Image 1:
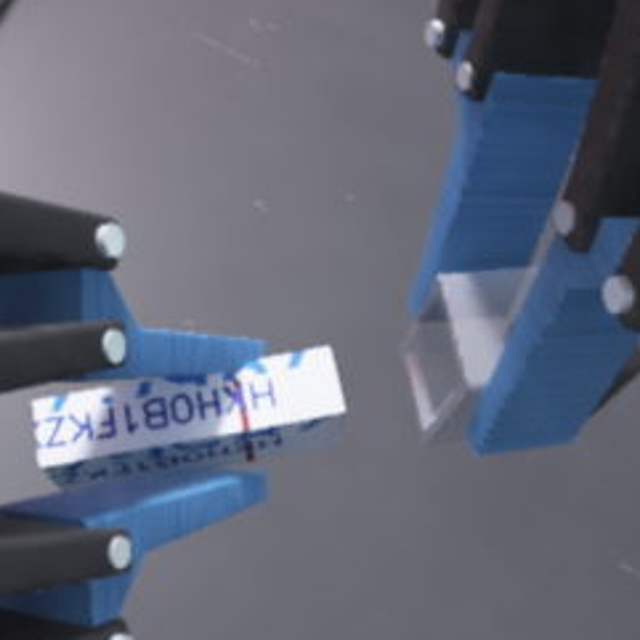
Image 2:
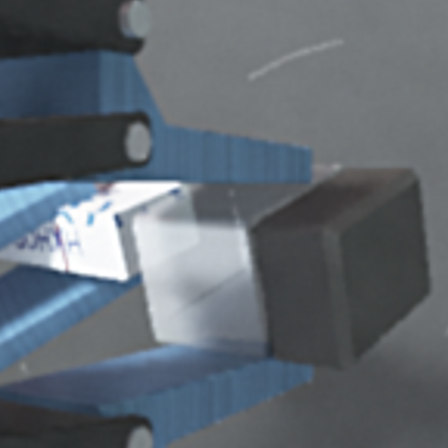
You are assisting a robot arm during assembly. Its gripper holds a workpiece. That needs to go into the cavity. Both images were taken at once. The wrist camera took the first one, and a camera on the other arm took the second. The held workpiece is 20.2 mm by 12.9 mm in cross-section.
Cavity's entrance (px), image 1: x=430, y=365
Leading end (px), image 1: x=334, y=397
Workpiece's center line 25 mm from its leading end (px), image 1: x=207, y=421
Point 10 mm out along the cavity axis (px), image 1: x=380, y=371
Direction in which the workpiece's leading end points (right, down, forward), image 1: [0.98, -0.18, 0.00]
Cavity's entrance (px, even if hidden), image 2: x=197, y=250
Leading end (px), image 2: x=157, y=229
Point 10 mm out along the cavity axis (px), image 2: x=154, y=246
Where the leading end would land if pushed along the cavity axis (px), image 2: x=229, y=234
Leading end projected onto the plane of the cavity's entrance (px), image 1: x=418, y=387

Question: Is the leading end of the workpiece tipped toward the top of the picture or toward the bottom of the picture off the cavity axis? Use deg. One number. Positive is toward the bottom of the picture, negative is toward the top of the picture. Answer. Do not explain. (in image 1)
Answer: -4

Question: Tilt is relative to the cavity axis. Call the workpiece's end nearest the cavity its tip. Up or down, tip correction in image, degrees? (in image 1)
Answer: Down 4°

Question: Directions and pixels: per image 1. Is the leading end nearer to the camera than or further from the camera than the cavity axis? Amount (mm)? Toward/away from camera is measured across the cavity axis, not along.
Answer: 9 mm further

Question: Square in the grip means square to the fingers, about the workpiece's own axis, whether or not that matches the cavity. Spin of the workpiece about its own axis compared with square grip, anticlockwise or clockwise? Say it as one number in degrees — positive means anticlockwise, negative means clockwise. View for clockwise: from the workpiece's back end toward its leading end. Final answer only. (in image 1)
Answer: 24

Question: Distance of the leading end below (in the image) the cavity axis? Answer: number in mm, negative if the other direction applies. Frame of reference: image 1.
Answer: 4

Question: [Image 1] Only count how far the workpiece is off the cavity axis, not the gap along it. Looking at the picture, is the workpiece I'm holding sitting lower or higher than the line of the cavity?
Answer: lower

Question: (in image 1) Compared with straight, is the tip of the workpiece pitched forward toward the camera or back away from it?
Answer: The tip is pitched forward toward the camera.

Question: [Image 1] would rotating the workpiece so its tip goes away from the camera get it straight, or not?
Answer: yes
